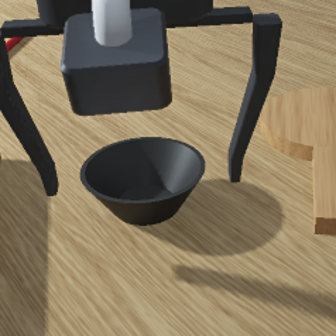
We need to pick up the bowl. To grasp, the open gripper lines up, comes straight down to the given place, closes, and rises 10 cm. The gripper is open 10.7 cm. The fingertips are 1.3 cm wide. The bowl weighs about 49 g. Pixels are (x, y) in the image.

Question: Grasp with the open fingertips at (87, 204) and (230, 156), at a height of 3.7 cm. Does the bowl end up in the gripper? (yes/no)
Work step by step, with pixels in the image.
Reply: Way in: clear.
Between the pads: nothing. They close 0.4 cm short of it.
Answer: no
